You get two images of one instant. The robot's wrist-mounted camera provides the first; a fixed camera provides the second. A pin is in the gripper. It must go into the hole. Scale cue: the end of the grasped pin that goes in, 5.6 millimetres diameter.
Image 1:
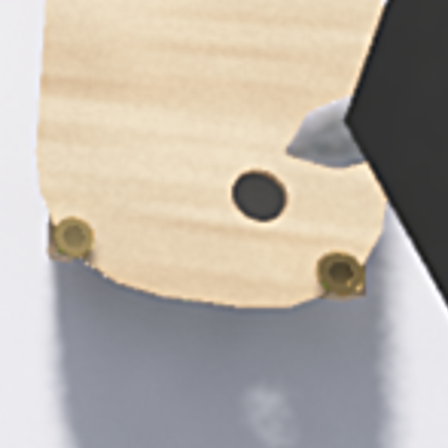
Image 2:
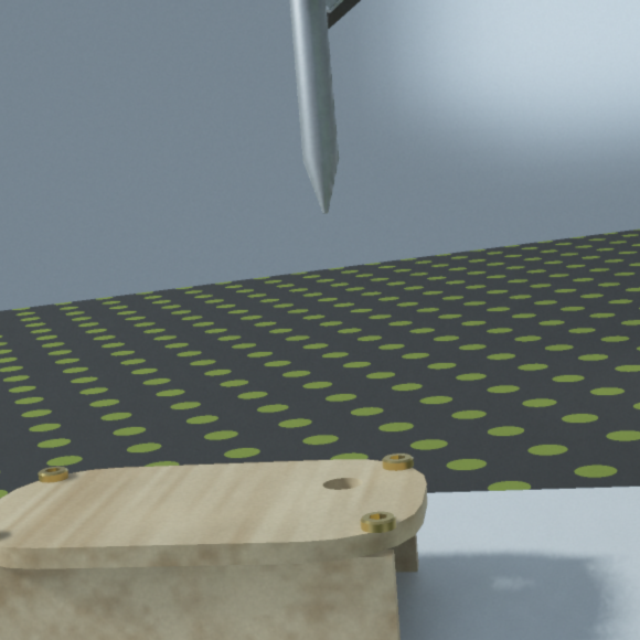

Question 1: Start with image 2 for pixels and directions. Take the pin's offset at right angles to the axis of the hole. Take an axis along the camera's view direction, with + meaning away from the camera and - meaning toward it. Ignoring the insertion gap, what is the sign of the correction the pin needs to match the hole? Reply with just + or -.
+
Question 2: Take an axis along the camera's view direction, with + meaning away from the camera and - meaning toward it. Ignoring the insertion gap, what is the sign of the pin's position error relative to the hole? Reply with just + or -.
-
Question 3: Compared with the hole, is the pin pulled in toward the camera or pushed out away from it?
Pulled in
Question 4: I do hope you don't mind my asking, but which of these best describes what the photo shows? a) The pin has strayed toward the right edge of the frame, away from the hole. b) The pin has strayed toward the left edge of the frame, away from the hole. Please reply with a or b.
a
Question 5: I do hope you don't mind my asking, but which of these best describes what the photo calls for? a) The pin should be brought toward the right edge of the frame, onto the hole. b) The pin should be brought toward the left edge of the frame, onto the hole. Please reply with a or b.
b
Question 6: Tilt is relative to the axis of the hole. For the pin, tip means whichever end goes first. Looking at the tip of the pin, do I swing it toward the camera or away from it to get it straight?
Away
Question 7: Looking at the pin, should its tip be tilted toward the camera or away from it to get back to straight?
away
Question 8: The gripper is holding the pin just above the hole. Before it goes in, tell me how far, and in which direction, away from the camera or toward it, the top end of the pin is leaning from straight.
18 degrees, away from the camera
